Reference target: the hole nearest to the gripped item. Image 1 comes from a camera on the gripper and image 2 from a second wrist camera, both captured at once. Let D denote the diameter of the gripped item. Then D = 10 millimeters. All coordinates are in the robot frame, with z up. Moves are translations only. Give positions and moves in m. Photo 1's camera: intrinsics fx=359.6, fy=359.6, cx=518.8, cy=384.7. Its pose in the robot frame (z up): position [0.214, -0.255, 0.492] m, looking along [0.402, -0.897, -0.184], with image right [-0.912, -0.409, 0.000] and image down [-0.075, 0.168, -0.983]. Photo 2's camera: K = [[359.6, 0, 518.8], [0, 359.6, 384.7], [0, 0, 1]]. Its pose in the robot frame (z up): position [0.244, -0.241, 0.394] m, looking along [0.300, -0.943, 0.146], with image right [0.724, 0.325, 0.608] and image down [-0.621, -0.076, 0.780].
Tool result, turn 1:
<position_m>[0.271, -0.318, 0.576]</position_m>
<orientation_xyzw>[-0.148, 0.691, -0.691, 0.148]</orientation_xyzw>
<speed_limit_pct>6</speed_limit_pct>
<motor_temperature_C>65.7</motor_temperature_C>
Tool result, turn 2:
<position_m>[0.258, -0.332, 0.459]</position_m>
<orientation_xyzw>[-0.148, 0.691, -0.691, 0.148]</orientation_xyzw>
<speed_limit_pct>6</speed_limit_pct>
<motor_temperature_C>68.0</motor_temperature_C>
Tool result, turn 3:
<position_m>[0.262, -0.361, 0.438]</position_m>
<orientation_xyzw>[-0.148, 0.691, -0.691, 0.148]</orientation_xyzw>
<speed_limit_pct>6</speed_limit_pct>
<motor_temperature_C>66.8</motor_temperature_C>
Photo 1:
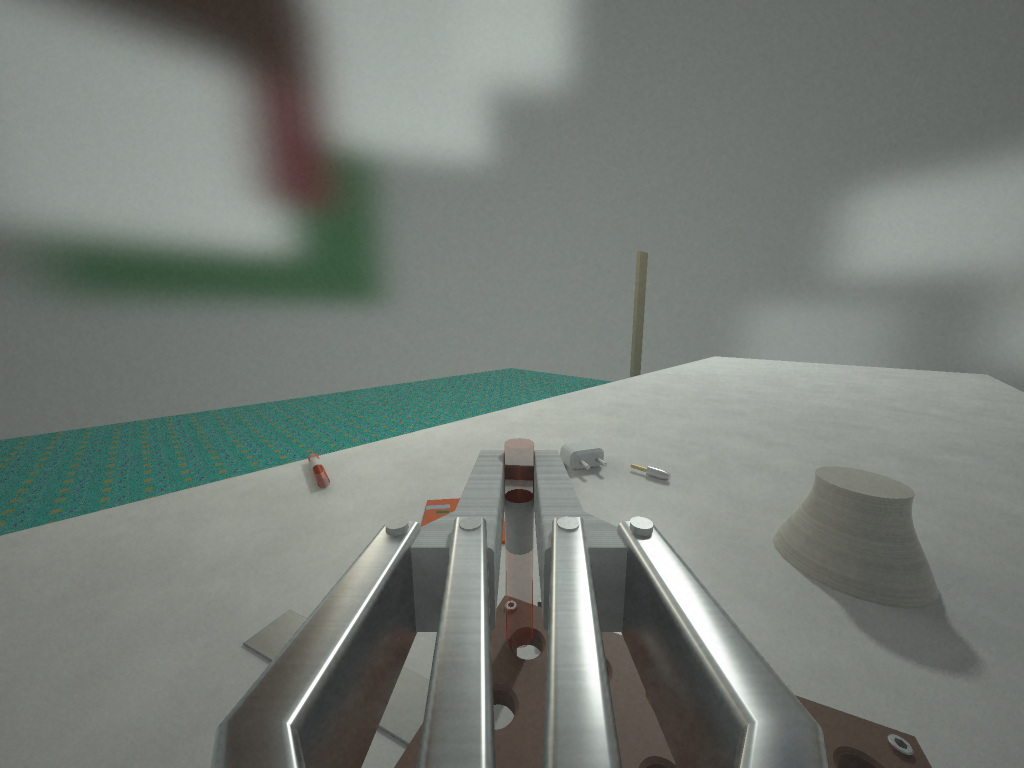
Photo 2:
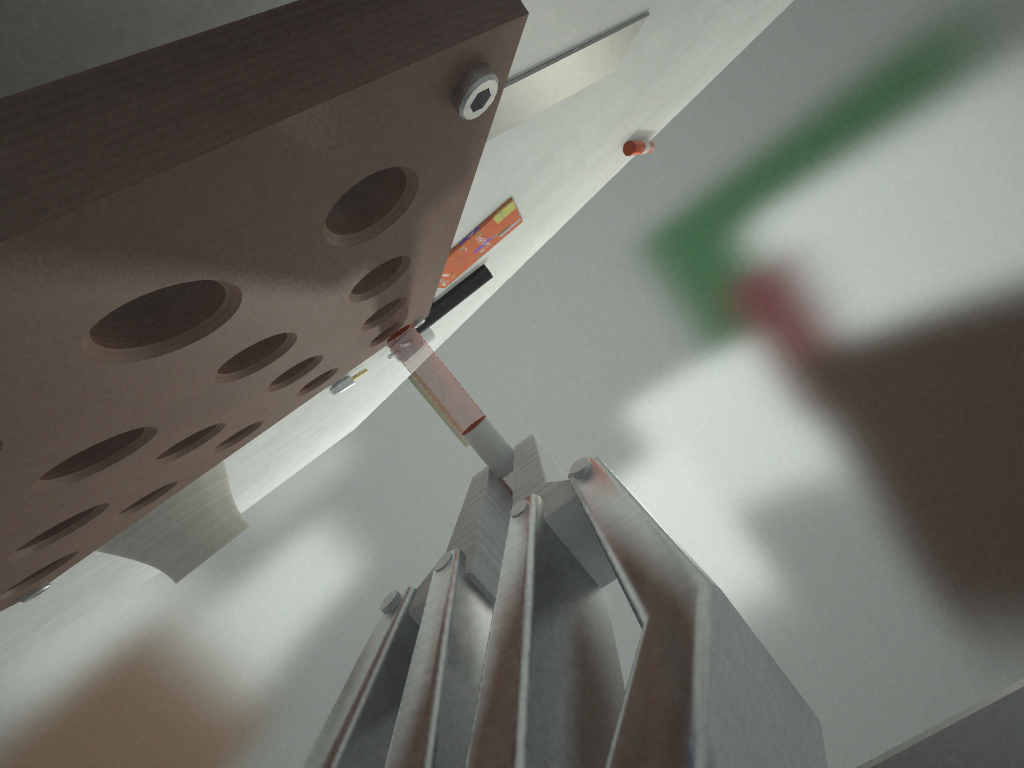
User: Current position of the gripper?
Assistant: [0.262, -0.361, 0.438]

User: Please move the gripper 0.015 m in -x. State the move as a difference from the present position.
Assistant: [-0.015, 0.000, 0.000]
